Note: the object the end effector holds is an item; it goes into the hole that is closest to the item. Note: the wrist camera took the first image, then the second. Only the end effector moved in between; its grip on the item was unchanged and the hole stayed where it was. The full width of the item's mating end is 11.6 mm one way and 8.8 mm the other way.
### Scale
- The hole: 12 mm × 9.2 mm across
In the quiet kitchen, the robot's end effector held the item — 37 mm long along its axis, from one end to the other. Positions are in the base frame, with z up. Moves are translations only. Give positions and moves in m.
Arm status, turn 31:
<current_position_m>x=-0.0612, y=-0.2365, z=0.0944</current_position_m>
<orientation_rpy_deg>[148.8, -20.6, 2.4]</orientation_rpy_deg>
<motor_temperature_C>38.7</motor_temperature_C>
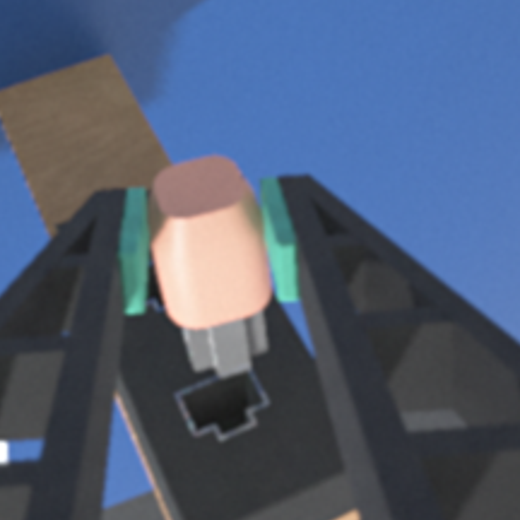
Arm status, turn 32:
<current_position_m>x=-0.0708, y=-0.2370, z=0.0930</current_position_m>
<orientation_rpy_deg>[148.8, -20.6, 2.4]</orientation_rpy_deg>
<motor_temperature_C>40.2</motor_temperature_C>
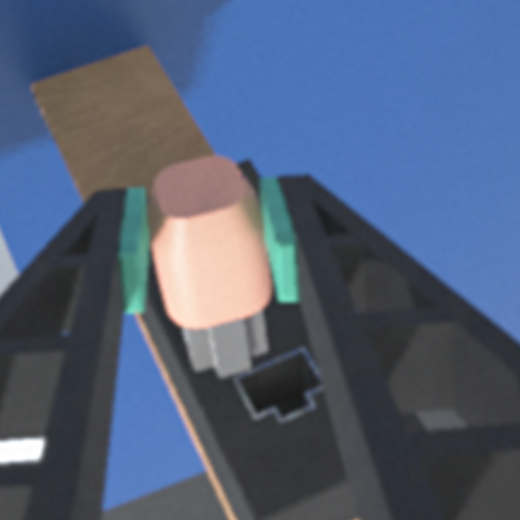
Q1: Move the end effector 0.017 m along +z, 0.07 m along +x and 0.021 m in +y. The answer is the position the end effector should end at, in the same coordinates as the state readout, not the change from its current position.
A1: x=-0.0008, y=-0.2160, z=0.1100
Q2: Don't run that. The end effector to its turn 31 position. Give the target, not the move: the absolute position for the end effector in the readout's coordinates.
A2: x=-0.0612, y=-0.2365, z=0.0944
